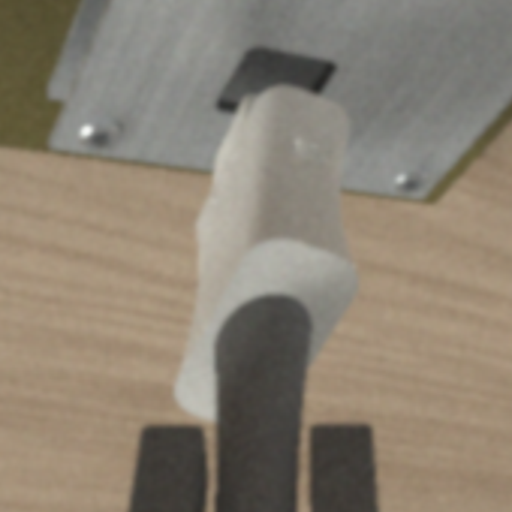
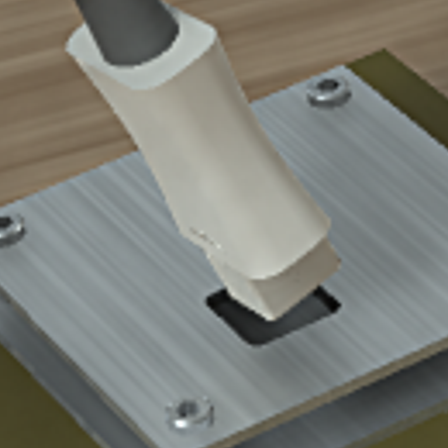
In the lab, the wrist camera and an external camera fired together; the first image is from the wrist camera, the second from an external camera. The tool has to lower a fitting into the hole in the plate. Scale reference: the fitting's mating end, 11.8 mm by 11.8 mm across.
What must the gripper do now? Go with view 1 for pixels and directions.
Tilt the fitting's rear end 7° right and 21° away from the camera, pivoting on its leading end. Move the fitting 2.0 mm right and 3.9 mm towards the camera. Then slide it straight in.
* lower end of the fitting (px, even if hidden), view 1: (271, 140)
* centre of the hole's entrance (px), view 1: (275, 87)
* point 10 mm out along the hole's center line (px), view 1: (287, 146)
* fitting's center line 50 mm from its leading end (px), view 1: (258, 428)
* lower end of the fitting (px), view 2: (288, 281)
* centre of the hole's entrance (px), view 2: (272, 303)
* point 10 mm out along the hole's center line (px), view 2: (263, 237)
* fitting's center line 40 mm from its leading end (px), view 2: (132, 28)
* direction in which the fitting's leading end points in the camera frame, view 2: [0.46, 0.81, 0.36]
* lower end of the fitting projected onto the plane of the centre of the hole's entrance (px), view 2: (292, 318)
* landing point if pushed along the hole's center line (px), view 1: (265, 108)
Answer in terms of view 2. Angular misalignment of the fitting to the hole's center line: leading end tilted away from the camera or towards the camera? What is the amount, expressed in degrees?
towards, 5°
